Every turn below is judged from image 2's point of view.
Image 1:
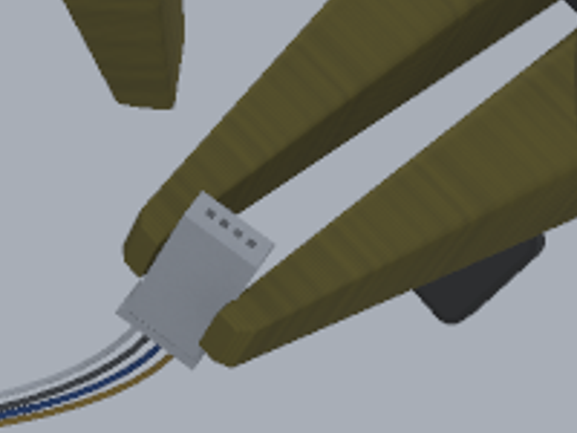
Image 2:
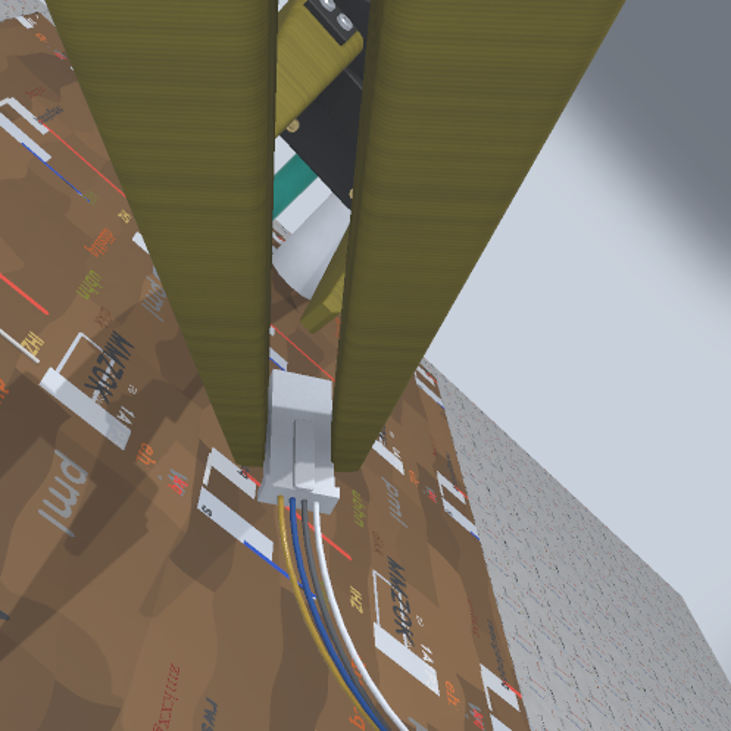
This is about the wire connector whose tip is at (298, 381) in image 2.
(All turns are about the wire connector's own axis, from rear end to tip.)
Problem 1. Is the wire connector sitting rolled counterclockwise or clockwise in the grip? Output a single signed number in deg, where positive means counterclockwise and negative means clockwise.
-15

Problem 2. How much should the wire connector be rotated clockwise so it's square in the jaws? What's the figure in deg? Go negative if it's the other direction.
-15

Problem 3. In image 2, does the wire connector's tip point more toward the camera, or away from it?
away
